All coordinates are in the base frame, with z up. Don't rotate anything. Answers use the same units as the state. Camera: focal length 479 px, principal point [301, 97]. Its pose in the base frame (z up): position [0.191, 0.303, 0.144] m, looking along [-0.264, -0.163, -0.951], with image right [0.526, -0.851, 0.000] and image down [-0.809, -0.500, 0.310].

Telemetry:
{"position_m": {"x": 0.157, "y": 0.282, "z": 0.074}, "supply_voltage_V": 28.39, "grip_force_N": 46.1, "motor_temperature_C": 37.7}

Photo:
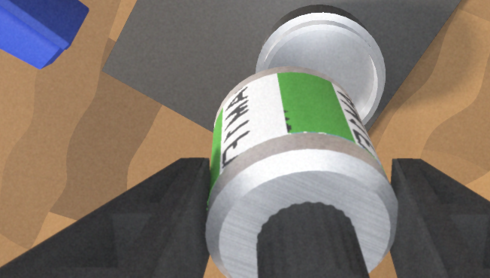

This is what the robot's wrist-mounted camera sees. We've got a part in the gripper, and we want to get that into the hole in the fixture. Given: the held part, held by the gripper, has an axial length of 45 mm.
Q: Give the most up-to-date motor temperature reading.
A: 37.7 C
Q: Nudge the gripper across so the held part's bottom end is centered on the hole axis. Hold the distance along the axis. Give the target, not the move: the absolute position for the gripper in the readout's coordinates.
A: {"x": 0.161, "y": 0.274, "z": 0.074}
